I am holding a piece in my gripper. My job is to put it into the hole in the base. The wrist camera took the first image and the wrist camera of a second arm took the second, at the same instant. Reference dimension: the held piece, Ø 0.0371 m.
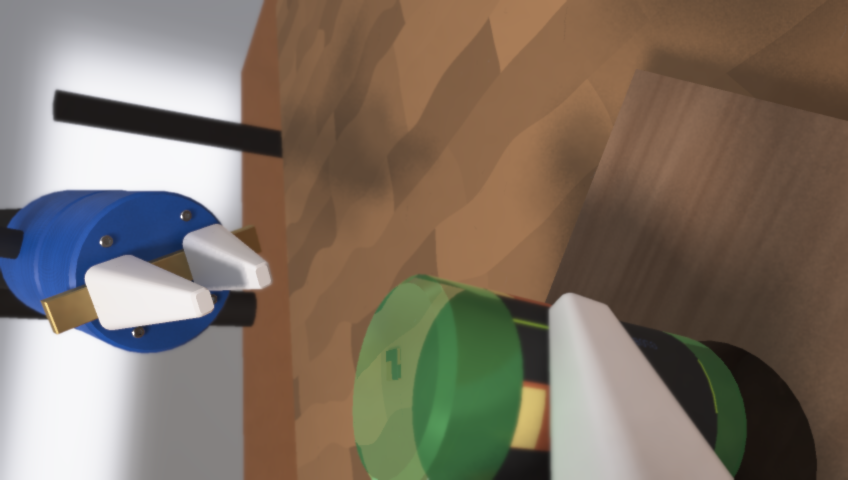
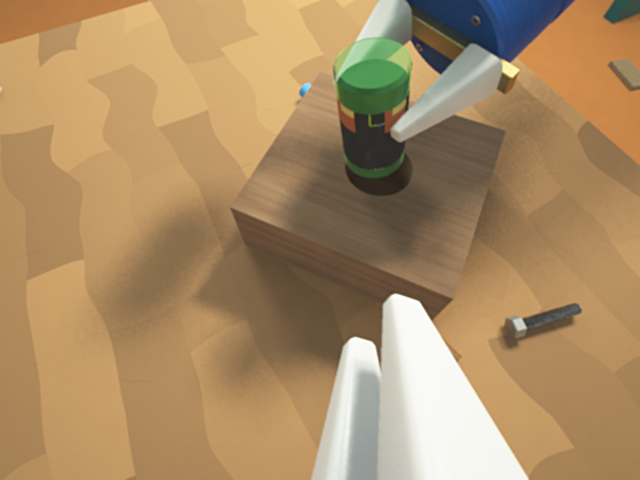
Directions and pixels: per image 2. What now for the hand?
Tilt the piece's rear end 7° right and 4° away from the camera, pivoting on its leading end. Shift the piece 4.7 mm right. Then guide it straight in.
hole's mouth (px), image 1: (713, 438)
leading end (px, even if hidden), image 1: (673, 419)
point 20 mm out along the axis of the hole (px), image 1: (654, 444)
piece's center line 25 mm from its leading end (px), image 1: (589, 406)
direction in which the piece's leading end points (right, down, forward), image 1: [0.87, 0.23, 0.42]
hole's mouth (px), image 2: (378, 167)
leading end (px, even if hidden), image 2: (374, 155)
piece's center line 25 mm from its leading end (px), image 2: (373, 128)
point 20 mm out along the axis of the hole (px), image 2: (383, 147)
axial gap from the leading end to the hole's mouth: 13.4 mm
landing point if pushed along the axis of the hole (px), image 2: (371, 168)
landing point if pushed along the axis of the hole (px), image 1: (712, 416)

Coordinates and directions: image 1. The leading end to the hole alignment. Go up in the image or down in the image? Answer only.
down

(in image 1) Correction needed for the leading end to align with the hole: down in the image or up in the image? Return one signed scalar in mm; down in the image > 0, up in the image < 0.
4.9
